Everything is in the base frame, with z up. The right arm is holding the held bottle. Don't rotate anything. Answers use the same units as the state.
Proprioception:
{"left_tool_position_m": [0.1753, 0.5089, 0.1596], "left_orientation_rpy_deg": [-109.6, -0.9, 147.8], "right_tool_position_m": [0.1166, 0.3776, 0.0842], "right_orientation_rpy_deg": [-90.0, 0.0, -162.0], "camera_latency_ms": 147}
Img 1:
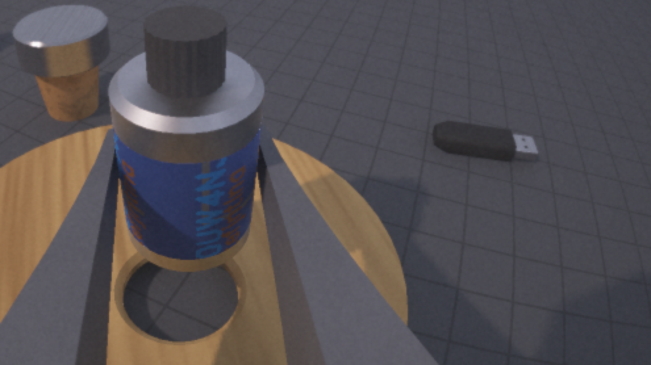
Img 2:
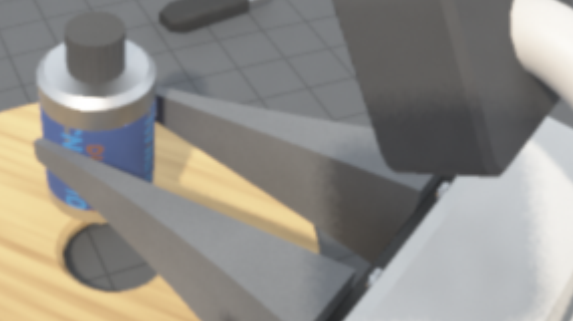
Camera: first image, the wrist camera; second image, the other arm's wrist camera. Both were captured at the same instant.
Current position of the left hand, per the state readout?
[0.1753, 0.5089, 0.1596]
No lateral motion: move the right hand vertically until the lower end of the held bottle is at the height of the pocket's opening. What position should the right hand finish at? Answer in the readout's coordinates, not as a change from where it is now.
[0.1166, 0.3776, 0.0661]
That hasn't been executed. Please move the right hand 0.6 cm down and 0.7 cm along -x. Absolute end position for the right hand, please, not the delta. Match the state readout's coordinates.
[0.1096, 0.3776, 0.0782]
